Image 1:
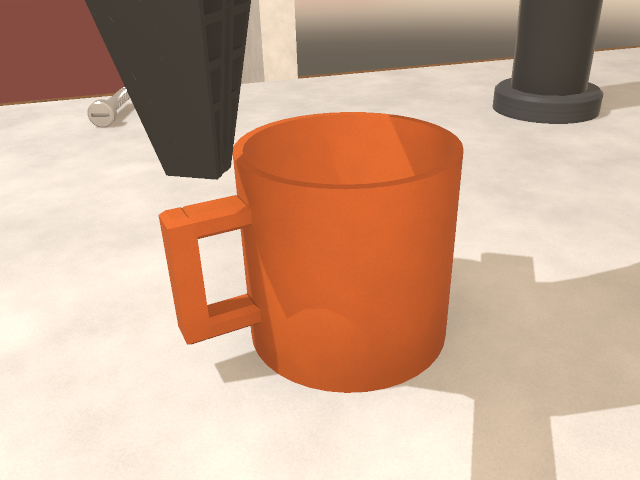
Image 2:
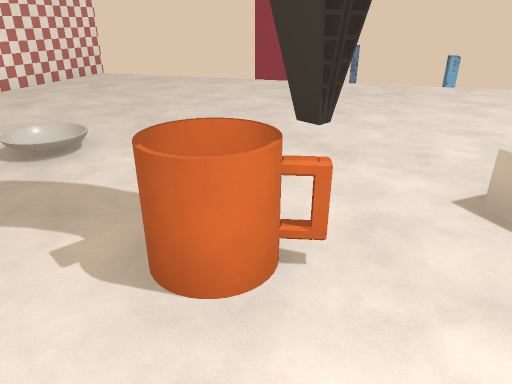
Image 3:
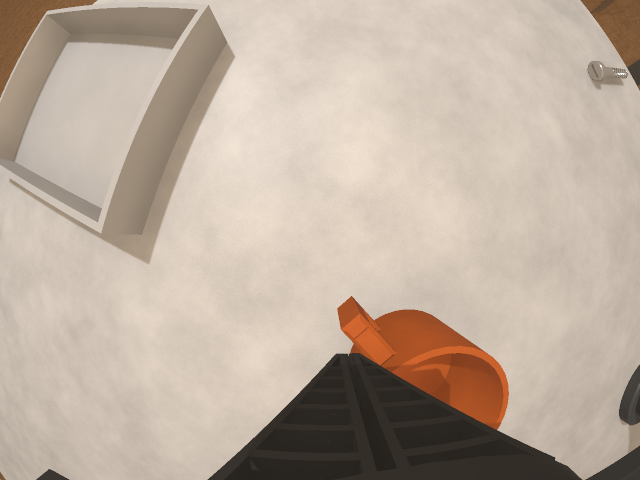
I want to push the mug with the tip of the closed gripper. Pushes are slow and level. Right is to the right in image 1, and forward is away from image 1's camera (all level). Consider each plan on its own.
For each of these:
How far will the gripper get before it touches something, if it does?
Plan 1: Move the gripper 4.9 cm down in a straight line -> About 1.8 cm
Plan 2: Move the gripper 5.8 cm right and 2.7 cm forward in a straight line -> All the way
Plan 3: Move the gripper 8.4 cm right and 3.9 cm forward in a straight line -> All the way
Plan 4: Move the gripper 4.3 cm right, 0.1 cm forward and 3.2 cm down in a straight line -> About 1.8 cm
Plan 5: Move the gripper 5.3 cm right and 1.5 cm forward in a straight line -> All the way
